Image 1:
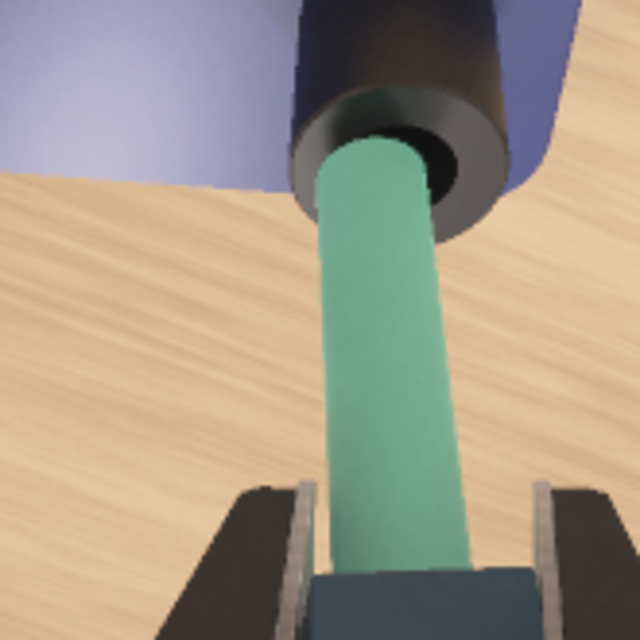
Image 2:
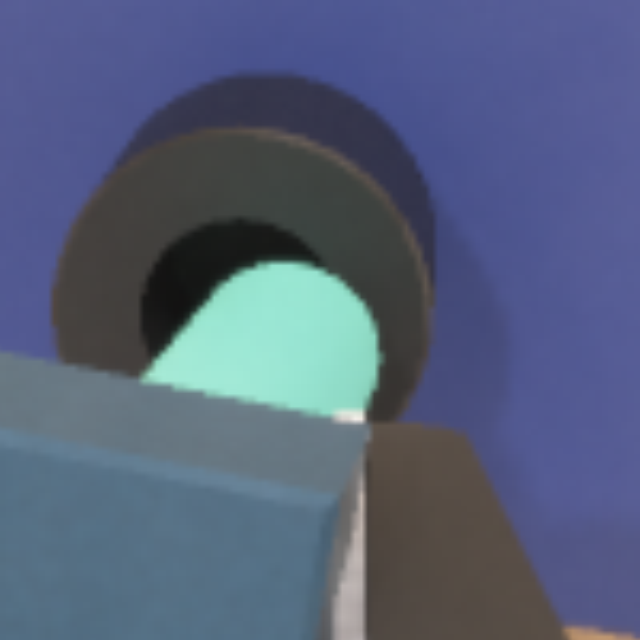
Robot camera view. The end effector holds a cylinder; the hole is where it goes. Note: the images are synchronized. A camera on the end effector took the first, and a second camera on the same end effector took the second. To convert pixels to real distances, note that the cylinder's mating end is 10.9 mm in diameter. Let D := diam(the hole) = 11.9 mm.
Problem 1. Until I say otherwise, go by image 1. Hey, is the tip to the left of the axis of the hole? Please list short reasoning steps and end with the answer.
Tip at (370, 172), hole at (399, 170)
Gap along the axis ≈ 1.6 mm
Pushed straight in, it lands at (370, 160)
Its miss has a component of 28.7 px left
Scale that way ≈ 9.93 px/mm
Offset = 28.7 / 9.93 = 2.9 mm
Answer: Yes

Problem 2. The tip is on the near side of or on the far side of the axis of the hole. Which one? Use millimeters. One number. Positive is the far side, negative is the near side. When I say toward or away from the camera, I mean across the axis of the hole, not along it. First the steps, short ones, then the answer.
Image 1: tip at (370, 172), hole at (399, 170)
Image 2: tip at (287, 352), hole at (240, 318)
Let g be the gap along the axis, d the offset away from image 1's camera, and s the offset to the right in image 1
s ≈ -2.9 mm
In image 1 it looks 0.1 mm out along the axis: 0.72 g + 0.69 d + 0.01 s = 0.1
In image 2 it looks 1.0 mm out along the axis: 0.26 g - 0.92 d + 0.29 s = 1.0
Solving: g = 1.6 mm, d = -1.5 mm
Answer: -1.5

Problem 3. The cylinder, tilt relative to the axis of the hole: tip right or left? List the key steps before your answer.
Tip at (370, 172)
30 mm back along its center line: (395, 482)
If it were straight, that would be at (367, 474)
The difference has a component of 27.7 px right
At about 12.38 px/mm, that's 27.7 / 12.38 = 2.2 mm
Its tail end leans asin(2.2 / 30) = 4° that way, so its tip points left
Answer: Left

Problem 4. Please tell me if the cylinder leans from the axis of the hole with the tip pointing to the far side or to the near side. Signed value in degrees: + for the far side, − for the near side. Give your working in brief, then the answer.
Tip at (370, 172)
30 mm back along its center line: (395, 482)
If it were straight, that would be at (367, 474)
The difference has a component of 9.8 px to the far side
At about 8.71 px/mm, that's 9.8 / 8.71 = 1.1 mm
Its tail end leans asin(1.1 / 30) = 2° that way, so its tip points to the near side
Answer: -2
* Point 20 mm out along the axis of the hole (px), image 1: (401, 354)
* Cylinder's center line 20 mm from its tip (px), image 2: (231, 440)
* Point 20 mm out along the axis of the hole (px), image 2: (207, 415)
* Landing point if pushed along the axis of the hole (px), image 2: (289, 345)
